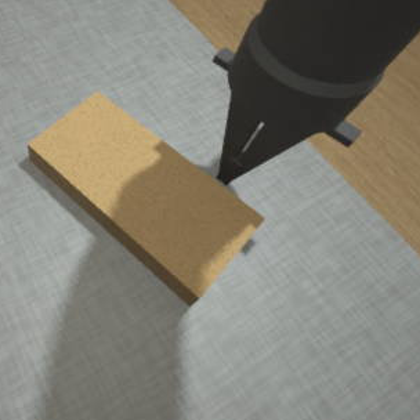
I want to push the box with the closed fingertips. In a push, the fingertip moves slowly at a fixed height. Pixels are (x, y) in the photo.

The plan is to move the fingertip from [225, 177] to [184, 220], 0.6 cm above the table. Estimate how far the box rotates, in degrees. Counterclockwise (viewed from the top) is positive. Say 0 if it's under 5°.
-20
